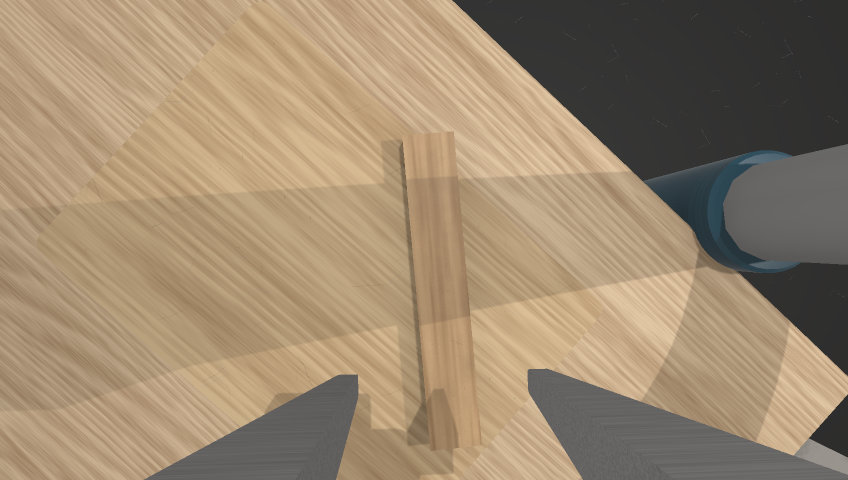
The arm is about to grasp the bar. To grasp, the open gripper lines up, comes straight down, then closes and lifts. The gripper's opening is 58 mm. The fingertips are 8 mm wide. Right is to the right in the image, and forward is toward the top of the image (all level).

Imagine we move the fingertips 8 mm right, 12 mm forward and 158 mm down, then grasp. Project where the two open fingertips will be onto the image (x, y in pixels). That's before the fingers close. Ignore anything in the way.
(397, 293) and (478, 291)

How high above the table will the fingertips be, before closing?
14 mm

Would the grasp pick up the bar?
Yes.

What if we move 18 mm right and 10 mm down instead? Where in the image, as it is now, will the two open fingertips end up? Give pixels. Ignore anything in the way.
(411, 375) and (568, 370)

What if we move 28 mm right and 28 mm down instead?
(436, 361) and (577, 357)

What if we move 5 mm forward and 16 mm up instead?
(351, 386) and (542, 381)

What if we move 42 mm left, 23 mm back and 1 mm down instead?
(234, 452) and (405, 447)

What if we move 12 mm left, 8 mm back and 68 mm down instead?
(351, 355) and (467, 352)

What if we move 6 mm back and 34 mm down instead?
(368, 373) and (505, 369)
